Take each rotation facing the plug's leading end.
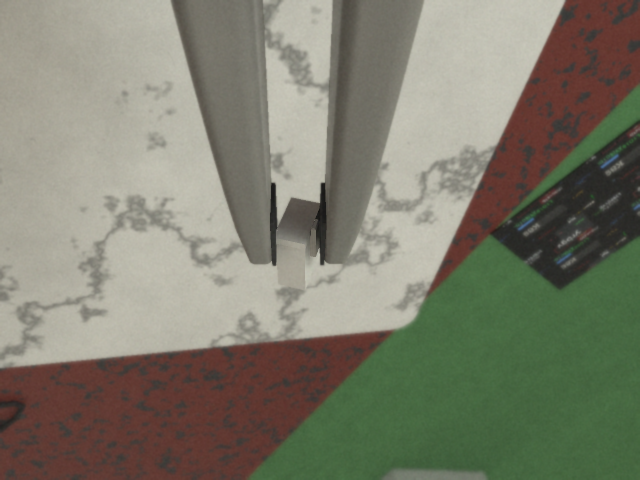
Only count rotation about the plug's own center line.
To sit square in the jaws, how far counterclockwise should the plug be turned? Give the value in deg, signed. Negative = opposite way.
-17
